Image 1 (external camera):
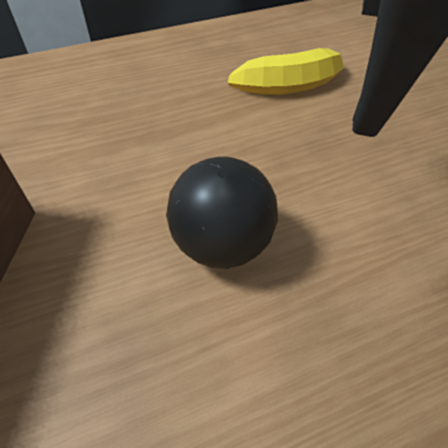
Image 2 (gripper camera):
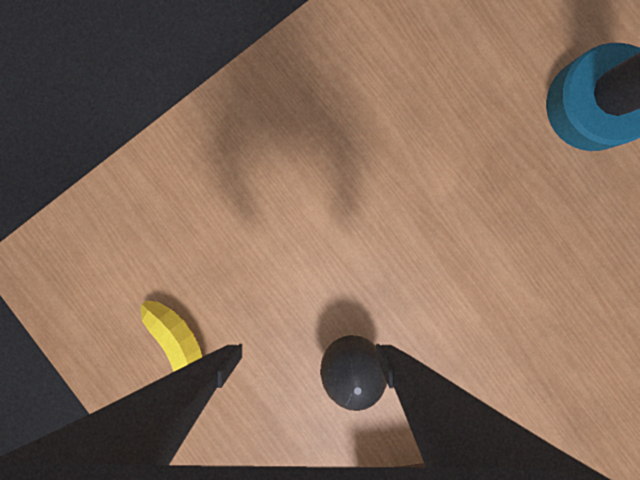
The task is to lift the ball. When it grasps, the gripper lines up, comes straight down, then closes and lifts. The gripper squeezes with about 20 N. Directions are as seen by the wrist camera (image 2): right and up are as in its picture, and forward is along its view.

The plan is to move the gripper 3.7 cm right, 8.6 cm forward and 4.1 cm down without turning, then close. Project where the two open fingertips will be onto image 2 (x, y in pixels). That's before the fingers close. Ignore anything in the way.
(311, 354) and (395, 354)

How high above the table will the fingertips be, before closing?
1.7 cm

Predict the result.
It's held firmly, and lifts cleanly.

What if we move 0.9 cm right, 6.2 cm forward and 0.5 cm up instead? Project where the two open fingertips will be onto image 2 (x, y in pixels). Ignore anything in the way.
(276, 311) and (370, 311)

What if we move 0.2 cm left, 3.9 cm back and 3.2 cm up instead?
(209, 314) and (391, 313)

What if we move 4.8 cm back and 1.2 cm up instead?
(204, 372) and (403, 373)

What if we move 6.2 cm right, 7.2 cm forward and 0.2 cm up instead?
(340, 312) and (430, 311)

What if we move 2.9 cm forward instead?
(255, 332) and (366, 332)

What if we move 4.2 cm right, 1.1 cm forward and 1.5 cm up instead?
(315, 318) and (439, 318)
